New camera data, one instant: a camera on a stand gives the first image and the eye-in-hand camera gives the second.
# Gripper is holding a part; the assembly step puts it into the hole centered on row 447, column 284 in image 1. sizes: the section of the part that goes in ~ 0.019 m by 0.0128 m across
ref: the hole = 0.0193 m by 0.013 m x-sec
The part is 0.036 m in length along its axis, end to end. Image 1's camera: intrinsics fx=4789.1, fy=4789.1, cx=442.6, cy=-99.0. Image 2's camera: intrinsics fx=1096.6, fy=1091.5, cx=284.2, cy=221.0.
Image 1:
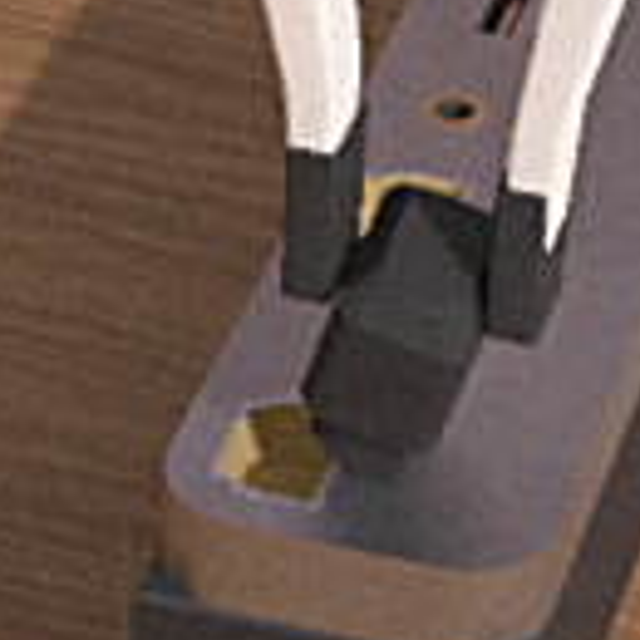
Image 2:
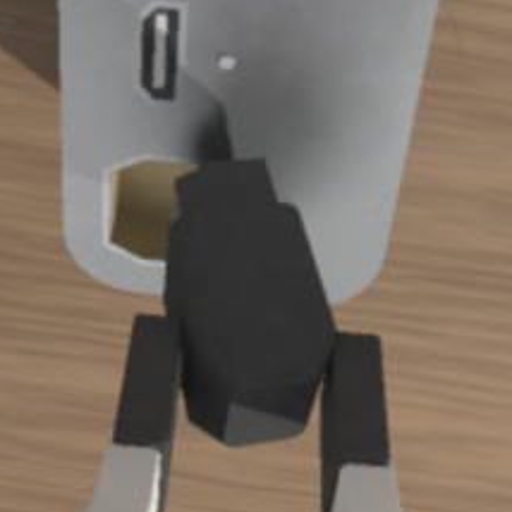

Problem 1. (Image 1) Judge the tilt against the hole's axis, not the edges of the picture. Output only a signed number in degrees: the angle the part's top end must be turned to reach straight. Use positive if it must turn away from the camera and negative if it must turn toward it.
17.6
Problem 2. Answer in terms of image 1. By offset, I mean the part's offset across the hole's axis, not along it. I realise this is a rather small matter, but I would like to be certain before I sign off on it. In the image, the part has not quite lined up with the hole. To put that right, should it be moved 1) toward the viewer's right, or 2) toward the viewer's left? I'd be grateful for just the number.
2
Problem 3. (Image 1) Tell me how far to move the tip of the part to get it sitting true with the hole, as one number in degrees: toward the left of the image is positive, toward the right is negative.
-11.9°
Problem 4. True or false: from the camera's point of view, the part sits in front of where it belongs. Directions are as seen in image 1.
False
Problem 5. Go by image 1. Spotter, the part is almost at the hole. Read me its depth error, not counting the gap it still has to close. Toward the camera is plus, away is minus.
-3 mm
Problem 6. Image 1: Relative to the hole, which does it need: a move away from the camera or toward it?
toward
